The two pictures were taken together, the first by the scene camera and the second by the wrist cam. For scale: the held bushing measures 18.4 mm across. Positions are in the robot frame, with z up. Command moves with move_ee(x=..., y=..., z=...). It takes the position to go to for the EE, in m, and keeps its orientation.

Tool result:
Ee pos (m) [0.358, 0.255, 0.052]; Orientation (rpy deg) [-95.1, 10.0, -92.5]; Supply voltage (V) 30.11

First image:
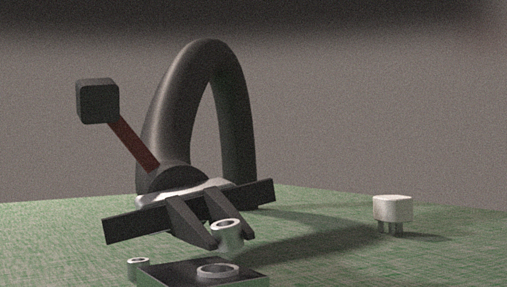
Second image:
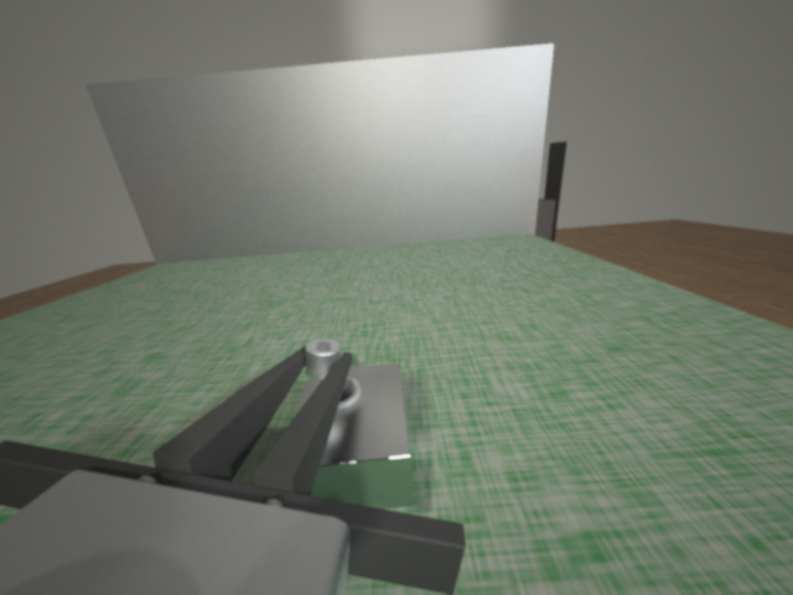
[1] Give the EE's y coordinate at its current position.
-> 0.255 m

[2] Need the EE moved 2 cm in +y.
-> move_ee(x=0.358, y=0.275, z=0.052)
